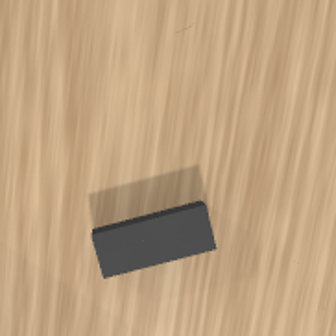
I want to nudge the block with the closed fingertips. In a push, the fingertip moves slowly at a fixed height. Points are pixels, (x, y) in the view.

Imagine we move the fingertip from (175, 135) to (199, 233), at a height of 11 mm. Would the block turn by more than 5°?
Yes.
